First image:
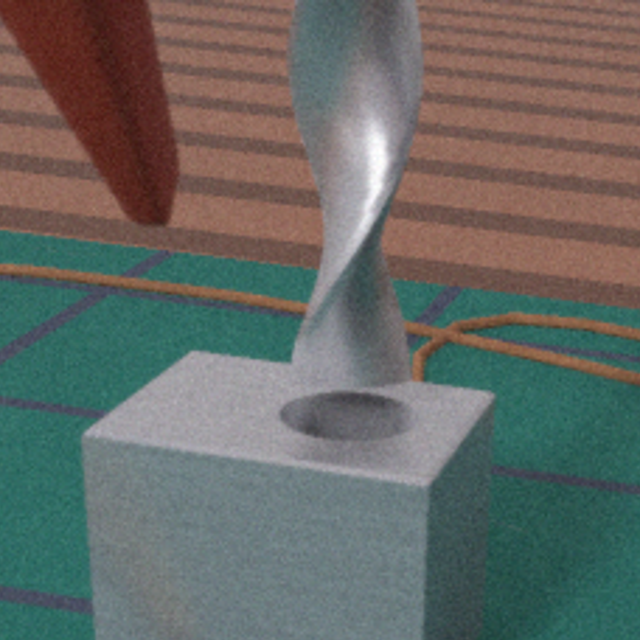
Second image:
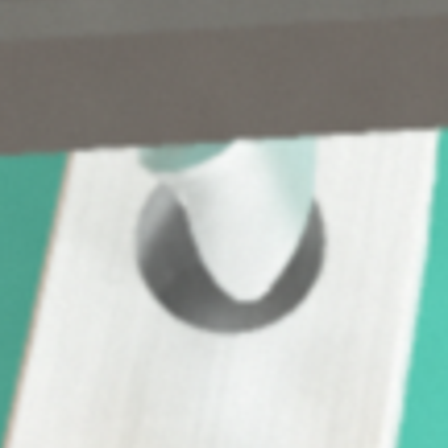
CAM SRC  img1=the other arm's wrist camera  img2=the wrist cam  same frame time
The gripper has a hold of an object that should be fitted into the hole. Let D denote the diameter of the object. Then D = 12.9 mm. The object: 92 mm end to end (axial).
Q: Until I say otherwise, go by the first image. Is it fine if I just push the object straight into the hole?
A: Yes. It's lined up and straight, so slide it straight in.
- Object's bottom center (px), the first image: [350, 378]
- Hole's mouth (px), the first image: [349, 415]
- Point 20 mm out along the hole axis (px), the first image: [351, 223]
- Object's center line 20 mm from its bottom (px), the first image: [353, 182]
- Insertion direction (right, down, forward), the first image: [-0.07, 0.87, 0.48]
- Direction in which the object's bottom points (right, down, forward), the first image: [-0.07, 0.87, 0.48]
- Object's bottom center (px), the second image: [229, 220]
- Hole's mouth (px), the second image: [230, 241]
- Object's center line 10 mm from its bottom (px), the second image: [227, 170]
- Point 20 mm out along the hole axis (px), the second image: [225, 141]
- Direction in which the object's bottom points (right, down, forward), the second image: [0.00, 0.54, 0.84]
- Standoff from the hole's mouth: 4.0 mm
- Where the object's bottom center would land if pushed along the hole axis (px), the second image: [230, 239]
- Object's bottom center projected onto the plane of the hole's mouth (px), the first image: [350, 415]

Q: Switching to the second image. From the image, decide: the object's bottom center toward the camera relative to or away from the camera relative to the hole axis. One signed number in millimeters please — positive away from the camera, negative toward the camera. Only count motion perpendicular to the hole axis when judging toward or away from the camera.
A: 0.1
